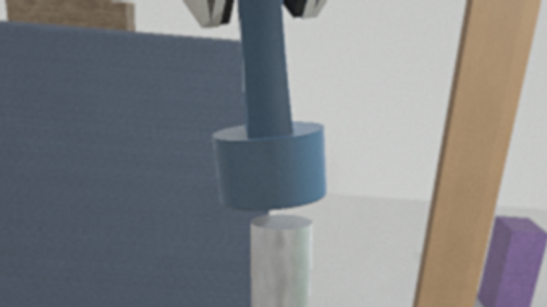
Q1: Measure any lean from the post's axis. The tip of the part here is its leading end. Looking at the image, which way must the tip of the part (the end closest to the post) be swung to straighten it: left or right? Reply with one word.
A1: left
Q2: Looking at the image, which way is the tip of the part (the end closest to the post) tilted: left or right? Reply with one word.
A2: right
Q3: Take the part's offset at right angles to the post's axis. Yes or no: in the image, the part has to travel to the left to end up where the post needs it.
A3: No
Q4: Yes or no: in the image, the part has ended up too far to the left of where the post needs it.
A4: Yes
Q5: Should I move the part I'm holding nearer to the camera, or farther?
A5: I should move it nearer.
